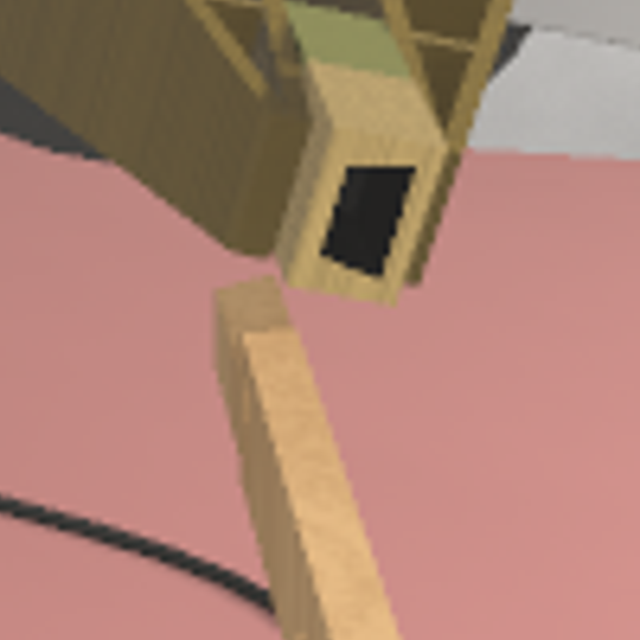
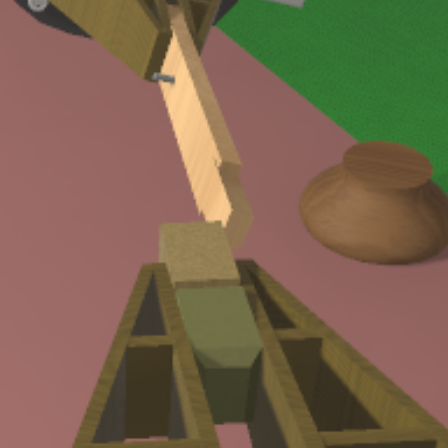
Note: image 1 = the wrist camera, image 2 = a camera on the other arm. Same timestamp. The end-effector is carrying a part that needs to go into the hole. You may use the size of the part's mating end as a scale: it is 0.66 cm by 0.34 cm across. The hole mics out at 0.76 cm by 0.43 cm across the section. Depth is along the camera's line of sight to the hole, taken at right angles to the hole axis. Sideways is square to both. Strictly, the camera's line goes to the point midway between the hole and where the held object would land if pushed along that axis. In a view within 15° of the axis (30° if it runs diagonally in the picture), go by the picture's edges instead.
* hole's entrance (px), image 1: (365, 218)
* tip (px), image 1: (244, 325)
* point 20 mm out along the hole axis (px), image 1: (424, 362)
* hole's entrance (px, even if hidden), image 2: (188, 258)
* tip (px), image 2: (235, 231)
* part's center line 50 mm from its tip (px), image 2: (178, 69)
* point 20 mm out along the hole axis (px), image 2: (165, 173)
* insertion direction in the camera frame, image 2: [0.04, 0.57, -0.82]
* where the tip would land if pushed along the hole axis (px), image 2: (252, 280)
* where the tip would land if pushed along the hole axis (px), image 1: (221, 250)
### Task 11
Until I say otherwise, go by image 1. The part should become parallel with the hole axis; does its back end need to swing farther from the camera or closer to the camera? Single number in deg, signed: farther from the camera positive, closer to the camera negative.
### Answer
0
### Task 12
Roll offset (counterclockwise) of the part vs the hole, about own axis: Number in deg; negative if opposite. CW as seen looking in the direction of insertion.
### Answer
15
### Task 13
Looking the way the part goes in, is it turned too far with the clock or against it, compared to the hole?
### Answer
Against it
